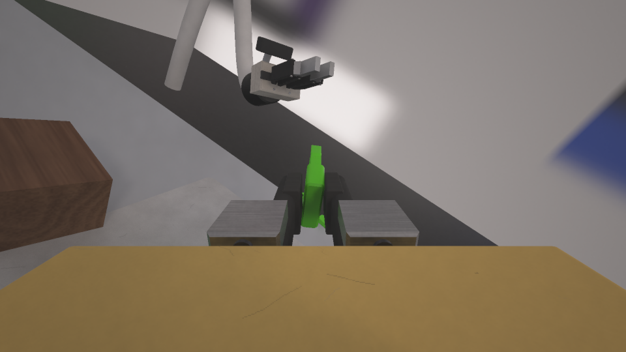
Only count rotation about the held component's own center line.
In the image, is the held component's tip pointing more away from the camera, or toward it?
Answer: Away
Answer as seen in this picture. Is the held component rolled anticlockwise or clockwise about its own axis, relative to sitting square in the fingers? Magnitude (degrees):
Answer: 6.9 degrees clockwise
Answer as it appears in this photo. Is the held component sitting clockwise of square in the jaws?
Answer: Yes
